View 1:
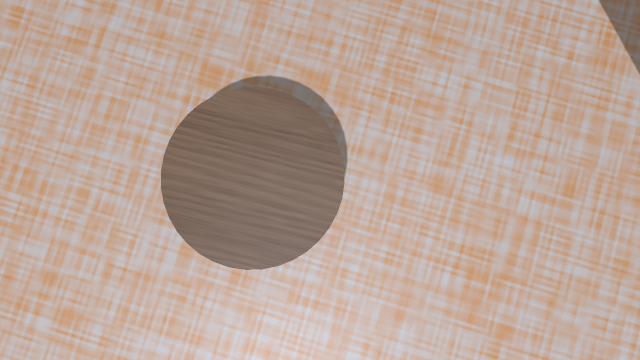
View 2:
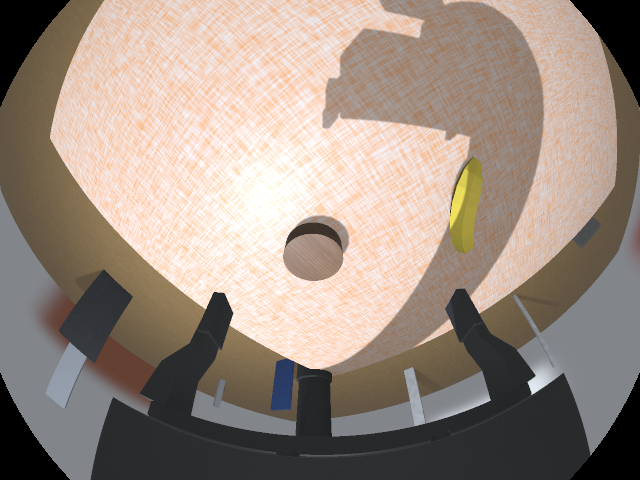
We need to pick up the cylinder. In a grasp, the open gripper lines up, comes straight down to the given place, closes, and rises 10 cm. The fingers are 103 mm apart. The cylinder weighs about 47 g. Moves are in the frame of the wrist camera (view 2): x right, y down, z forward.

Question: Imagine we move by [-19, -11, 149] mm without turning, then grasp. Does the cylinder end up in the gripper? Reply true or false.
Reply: true

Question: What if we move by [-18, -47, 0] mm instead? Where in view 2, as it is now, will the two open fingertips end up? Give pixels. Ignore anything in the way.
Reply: [194, 201] and [419, 199]

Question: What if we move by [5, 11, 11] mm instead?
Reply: [249, 318] and [444, 313]

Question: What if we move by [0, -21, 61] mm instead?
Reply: [262, 250] and [405, 250]

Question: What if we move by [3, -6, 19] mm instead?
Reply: [248, 283] and [437, 280]
